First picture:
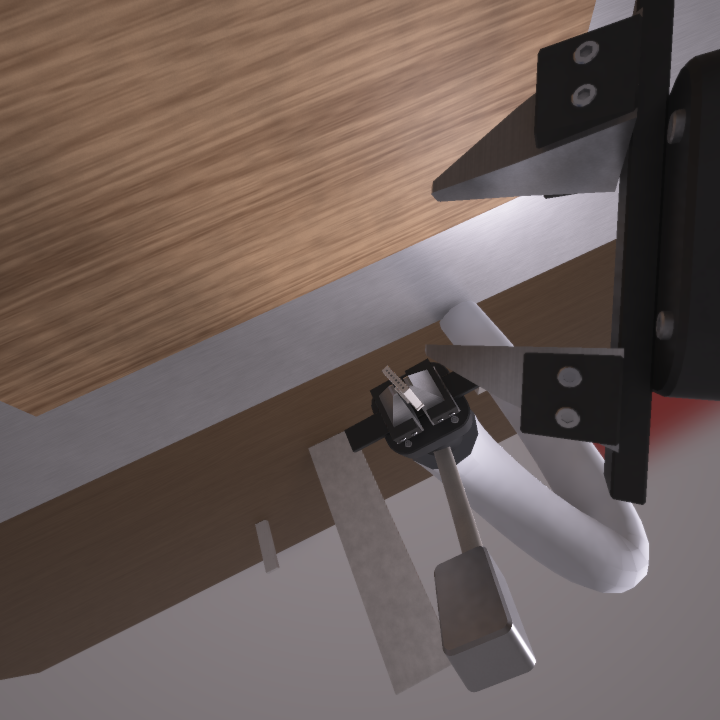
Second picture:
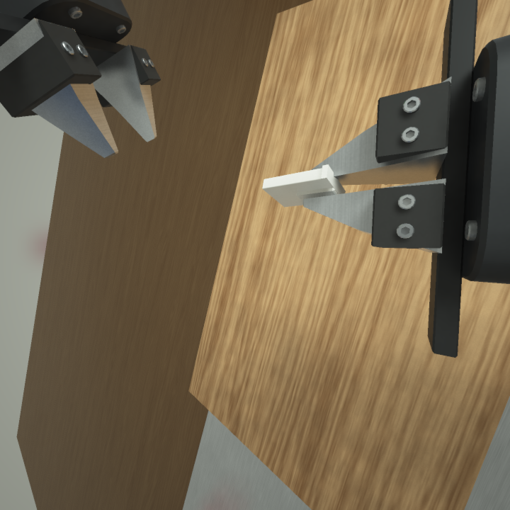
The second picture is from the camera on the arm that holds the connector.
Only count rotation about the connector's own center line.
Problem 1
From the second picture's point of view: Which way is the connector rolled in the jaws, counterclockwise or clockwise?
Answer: Clockwise
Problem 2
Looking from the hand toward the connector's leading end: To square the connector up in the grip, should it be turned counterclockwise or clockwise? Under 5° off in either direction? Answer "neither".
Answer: Counterclockwise
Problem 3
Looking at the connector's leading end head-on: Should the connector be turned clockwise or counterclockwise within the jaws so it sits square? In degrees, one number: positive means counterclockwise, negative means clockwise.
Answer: -15
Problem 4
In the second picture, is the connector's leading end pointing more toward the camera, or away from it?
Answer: Away
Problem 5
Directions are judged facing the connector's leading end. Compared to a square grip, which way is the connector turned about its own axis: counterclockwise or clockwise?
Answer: Counterclockwise
